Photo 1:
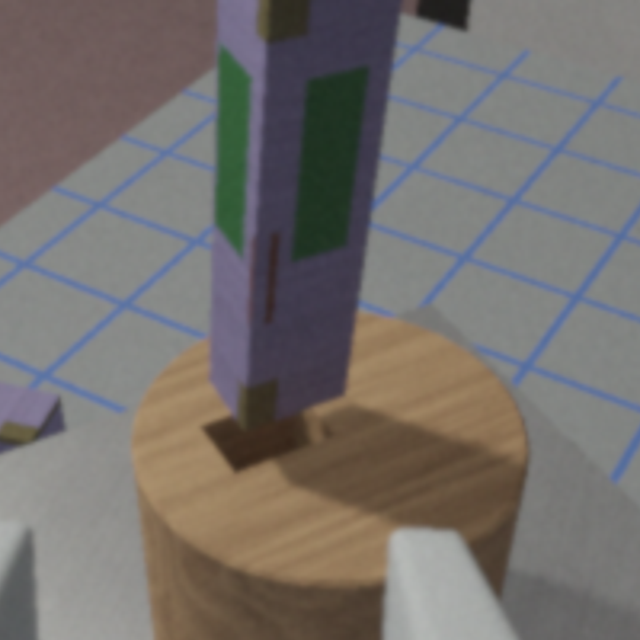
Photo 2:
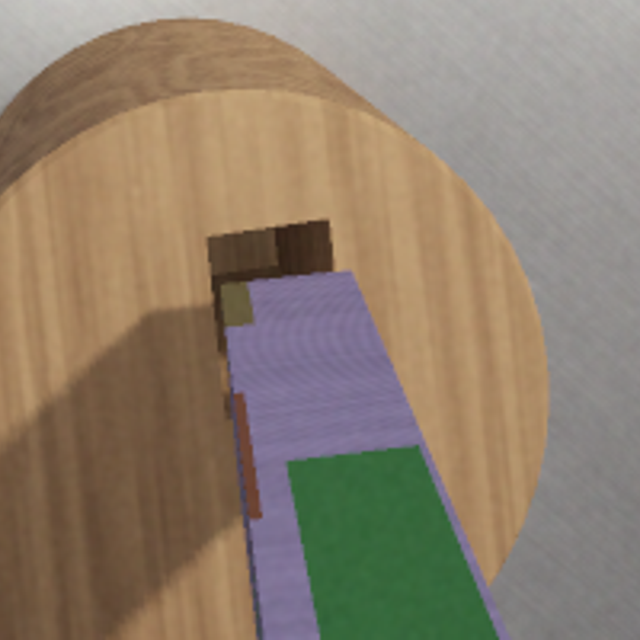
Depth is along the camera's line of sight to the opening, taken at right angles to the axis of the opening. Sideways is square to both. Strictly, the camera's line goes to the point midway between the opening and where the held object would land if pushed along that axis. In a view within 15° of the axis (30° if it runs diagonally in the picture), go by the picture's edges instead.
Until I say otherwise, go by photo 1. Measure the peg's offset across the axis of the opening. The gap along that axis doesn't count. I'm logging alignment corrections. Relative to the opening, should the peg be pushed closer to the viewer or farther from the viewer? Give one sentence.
It should be pushed closer to the viewer.
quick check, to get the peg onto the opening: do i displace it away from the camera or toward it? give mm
toward the camera, 0.8 mm
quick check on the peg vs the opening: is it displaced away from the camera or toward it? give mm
away from the camera, 0.8 mm
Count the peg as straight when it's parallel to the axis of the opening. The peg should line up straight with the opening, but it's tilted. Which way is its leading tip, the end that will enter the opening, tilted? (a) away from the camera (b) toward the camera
a
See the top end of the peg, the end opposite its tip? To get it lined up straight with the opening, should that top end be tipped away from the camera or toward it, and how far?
Away from the camera, 4 degrees.
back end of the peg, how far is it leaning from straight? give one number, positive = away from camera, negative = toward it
-4°
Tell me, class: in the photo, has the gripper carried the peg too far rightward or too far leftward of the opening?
It has carried it too far rightward.
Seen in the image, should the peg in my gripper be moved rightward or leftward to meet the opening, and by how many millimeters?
Leftward, 1.7 mm
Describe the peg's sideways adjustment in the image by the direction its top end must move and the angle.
Left, 3°
